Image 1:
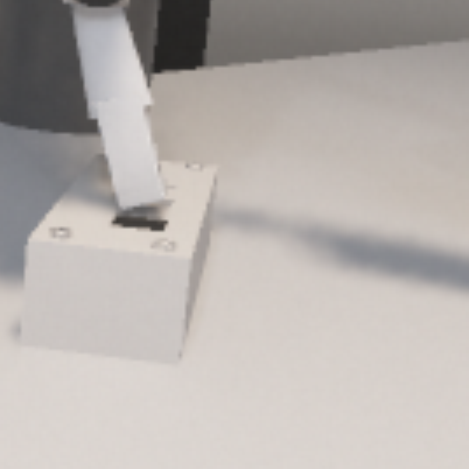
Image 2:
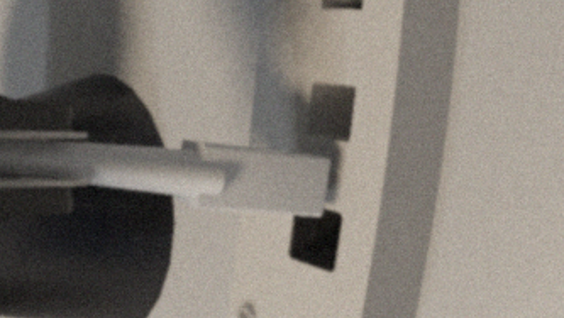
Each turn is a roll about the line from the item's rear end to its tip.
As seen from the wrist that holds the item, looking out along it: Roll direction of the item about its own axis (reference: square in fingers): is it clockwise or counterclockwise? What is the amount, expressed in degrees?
5.8° clockwise
